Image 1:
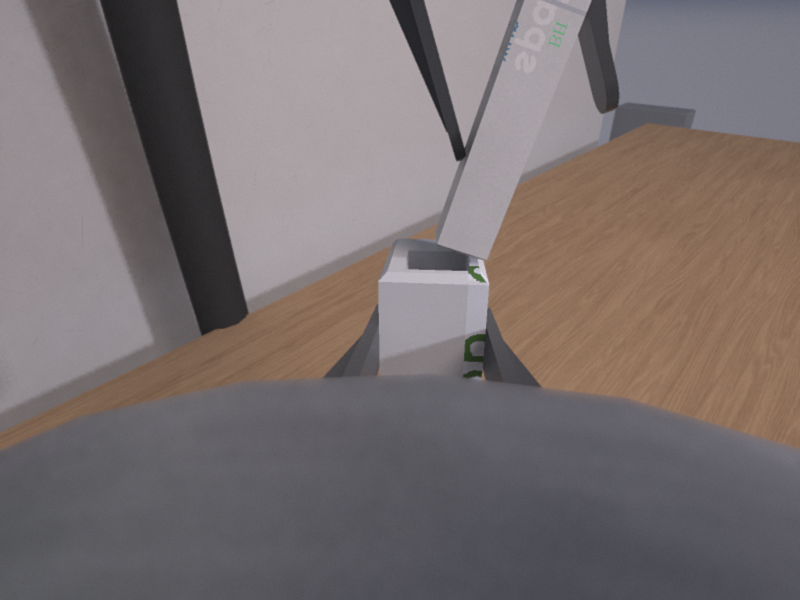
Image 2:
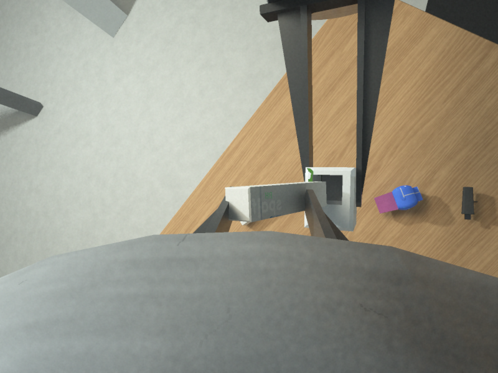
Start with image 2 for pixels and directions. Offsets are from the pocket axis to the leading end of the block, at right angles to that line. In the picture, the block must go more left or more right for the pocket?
More right
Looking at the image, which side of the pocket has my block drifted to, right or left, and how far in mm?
Left, 6.0 mm
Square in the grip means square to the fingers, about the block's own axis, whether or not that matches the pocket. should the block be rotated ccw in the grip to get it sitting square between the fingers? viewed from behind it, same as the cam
no
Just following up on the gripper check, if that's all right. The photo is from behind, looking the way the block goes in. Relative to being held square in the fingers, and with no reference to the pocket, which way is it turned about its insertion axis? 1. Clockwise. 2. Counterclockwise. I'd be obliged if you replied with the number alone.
2
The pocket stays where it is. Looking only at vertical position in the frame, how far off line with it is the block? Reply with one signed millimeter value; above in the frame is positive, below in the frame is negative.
-2.3 mm
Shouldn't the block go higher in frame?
Yes
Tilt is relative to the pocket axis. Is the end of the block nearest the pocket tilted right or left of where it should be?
right
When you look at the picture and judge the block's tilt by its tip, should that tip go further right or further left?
The tip should go further left.
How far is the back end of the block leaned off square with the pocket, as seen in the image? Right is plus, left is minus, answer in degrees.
-17°
